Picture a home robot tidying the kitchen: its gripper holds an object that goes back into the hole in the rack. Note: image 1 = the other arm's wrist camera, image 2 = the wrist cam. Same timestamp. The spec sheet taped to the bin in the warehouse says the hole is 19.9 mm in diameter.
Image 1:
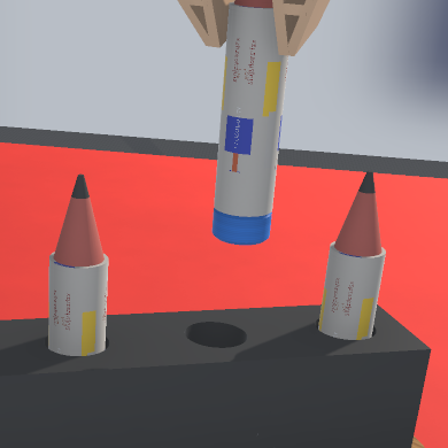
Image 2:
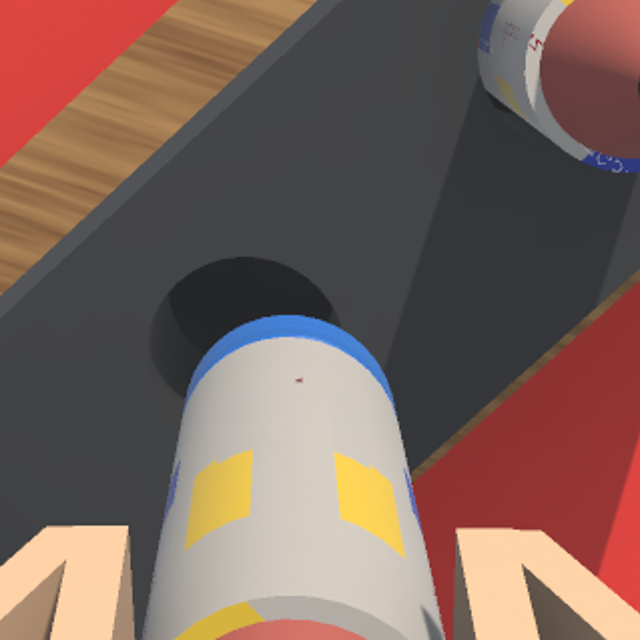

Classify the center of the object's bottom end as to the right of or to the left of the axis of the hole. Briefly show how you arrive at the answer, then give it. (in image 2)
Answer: Leading end at (289, 415), hole at (245, 356)
Gap along the axis ≈ 32.7 mm
Pushed straight in, it lands at (287, 335)
Its miss has a component of 41.4 px right
Scale that way ≈ 10.11 px/mm
Offset = 41.4 / 10.11 = 4.1 mm
Answer: right

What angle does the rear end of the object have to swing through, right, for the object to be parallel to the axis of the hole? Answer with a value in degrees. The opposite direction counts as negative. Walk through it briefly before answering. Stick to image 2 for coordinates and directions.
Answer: Leading end at (289, 415)
30 mm back along its center line: (290, 532)
If it were straight, that would be at (291, 521)
The difference has a component of 0.2 px left
At about 14.79 px/mm, that's 0.2 / 14.79 = 0.0 mm
Its rear end leans asin(0.0 / 30) = 0° that way
Answer: 0

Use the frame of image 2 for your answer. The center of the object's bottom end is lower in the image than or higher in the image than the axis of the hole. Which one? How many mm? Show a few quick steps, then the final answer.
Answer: Leading end at (289, 415), hole at (245, 356)
Gap along the axis ≈ 32.7 mm
Pushed straight in, it lands at (287, 335)
Its miss has a component of 21.1 px toward the top of the picture
Scale that way ≈ 9.97 px/mm
Offset = 21.1 / 9.97 = 2.1 mm
Answer: 2.1 mm higher

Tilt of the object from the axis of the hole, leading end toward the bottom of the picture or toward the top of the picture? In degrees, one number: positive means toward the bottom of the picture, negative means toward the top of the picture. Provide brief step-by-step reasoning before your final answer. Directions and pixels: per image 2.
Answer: Leading end at (289, 415)
30 mm back along its center line: (290, 532)
If it were straight, that would be at (291, 521)
The difference has a component of 10.3 px toward the bottom of the picture
At about 14.5 px/mm, that's 10.3 / 14.5 = 0.7 mm
Its rear end leans asin(0.7 / 30) = 1° that way, so its leading end points toward the top of the picture
Answer: -1
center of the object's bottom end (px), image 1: (240, 236)
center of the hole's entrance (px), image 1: (215, 334)
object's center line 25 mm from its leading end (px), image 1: (247, 154)
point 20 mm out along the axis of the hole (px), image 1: (221, 275)
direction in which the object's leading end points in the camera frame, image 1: [-0.04, 0.90, 0.44]
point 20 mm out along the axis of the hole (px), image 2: (242, 403)
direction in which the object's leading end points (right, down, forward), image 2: [0.09, -0.08, 0.99]
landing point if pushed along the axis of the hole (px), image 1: (230, 335)
